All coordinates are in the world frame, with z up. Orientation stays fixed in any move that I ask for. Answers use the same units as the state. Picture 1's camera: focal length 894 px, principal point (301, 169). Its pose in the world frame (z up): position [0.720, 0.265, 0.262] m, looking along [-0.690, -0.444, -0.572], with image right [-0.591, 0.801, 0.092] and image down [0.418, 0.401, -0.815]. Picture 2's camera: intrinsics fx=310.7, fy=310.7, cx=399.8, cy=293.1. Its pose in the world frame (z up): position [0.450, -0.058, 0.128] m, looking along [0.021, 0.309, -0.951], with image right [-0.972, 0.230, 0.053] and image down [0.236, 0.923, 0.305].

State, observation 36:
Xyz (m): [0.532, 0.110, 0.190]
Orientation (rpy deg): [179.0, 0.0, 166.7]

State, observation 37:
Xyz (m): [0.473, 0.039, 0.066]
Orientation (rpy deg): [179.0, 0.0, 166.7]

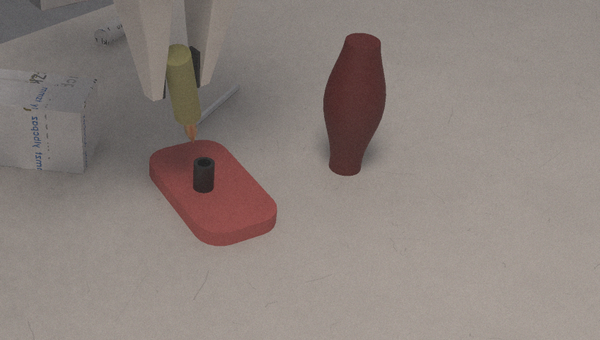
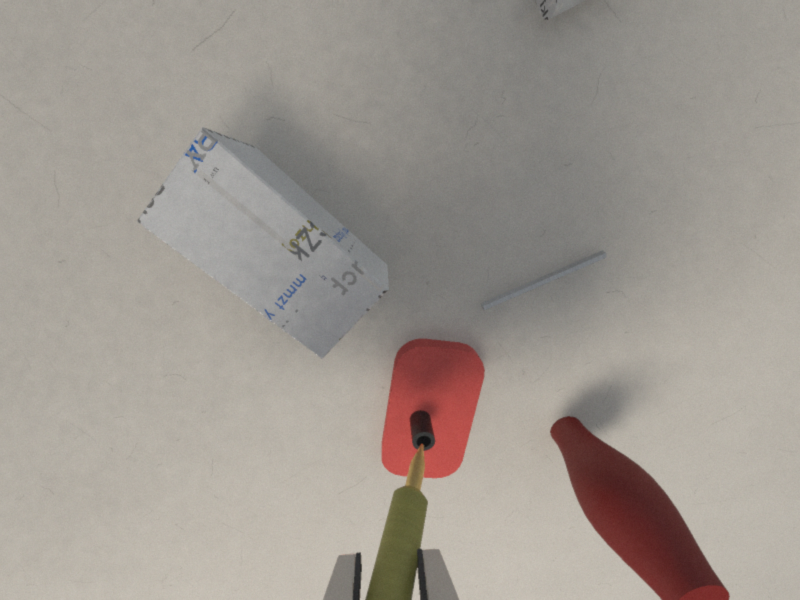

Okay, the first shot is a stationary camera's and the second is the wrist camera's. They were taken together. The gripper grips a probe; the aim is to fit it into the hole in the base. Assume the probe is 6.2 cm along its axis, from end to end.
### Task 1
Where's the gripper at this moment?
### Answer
[0.473, 0.039, 0.066]

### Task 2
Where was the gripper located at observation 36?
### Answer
[0.532, 0.110, 0.190]

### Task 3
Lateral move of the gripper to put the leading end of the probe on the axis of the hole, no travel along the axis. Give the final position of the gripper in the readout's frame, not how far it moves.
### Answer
[0.473, 0.046, 0.066]

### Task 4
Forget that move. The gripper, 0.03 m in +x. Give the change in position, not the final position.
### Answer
[0.030, 0.000, 0.000]
